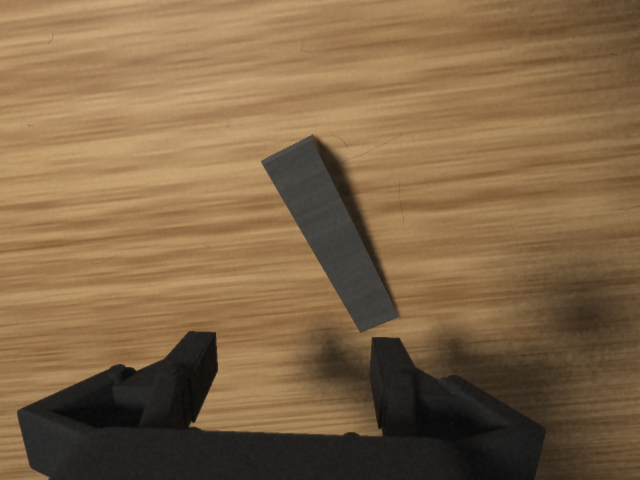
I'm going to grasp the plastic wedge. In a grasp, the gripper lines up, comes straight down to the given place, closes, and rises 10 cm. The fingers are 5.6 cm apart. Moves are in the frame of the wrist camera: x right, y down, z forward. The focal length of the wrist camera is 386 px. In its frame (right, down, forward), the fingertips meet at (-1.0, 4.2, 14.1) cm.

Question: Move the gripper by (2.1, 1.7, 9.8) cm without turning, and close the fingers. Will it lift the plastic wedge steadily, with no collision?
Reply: No.
